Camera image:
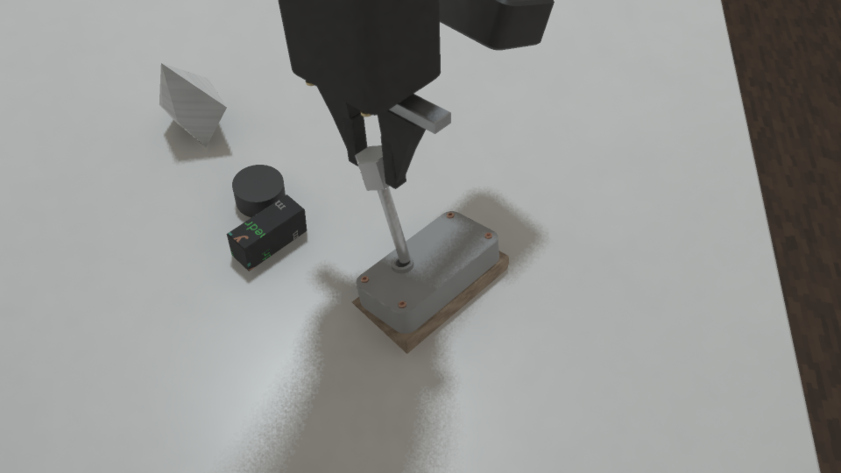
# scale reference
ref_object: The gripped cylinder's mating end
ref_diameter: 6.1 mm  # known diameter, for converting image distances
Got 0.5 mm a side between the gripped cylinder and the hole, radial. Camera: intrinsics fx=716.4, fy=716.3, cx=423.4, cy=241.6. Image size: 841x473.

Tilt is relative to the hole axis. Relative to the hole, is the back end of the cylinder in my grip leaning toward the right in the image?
No
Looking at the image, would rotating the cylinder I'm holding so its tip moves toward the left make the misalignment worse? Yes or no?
No
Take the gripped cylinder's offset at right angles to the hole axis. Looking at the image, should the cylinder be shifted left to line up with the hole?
Yes
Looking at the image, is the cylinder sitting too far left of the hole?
No
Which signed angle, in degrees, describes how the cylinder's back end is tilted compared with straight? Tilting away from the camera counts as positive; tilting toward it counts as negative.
+7.0°
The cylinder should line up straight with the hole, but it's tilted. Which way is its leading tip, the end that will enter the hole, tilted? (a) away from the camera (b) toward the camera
b
